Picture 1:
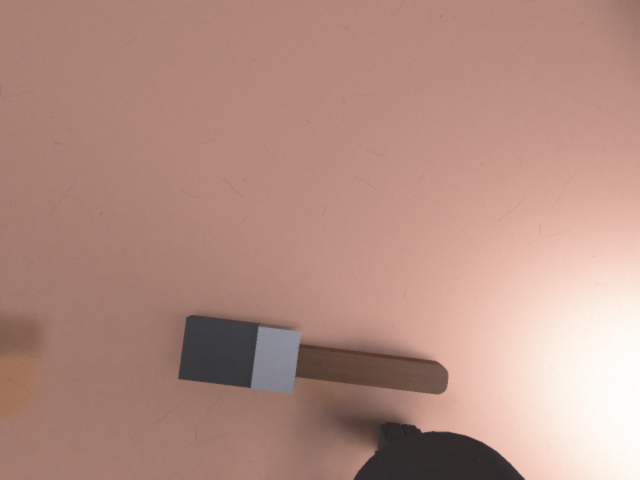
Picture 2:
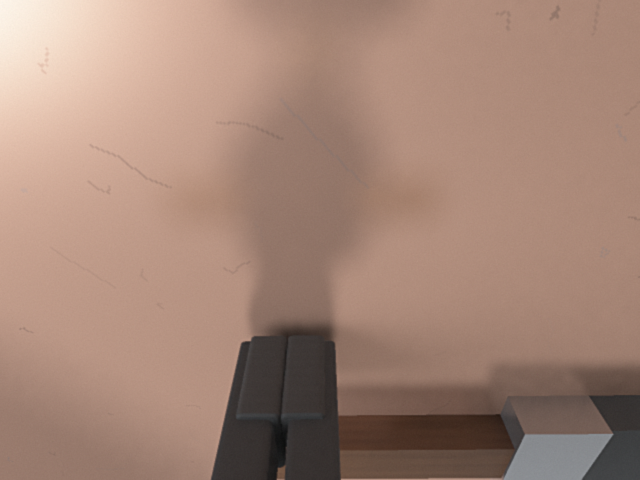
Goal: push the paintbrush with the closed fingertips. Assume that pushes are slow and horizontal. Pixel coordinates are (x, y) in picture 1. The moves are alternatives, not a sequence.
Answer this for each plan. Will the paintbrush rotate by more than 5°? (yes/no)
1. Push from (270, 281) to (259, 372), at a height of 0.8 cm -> yes
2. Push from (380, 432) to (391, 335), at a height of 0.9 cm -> yes
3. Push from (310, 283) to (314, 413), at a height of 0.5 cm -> yes
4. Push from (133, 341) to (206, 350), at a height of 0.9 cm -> no
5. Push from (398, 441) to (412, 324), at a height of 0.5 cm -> yes
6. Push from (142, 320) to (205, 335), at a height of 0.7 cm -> no
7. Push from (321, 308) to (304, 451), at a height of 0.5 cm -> yes
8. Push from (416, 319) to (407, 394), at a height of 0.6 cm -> yes
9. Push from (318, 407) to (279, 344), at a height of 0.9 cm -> no
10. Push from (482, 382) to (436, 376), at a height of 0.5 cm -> no
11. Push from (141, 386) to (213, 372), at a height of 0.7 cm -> no
